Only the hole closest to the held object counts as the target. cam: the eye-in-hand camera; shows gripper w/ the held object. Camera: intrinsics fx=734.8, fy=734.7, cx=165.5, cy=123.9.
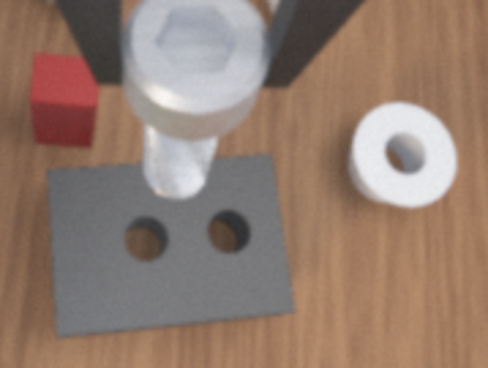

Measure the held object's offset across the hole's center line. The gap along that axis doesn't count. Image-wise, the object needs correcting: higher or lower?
Lower

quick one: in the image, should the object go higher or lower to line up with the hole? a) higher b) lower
b

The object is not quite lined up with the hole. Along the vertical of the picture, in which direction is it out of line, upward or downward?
Upward

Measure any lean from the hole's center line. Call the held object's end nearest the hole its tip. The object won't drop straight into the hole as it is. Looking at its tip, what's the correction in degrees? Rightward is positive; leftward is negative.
-5°

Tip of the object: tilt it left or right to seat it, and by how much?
Left by 5°

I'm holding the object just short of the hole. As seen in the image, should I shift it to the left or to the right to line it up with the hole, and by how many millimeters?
To the right, 2.5 mm

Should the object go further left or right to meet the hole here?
right

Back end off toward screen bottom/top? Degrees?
Toward screen top, 5°

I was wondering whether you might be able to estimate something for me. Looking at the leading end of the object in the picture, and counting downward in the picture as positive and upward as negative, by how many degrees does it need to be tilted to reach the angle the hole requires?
-5°

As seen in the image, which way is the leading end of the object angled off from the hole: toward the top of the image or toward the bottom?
bottom
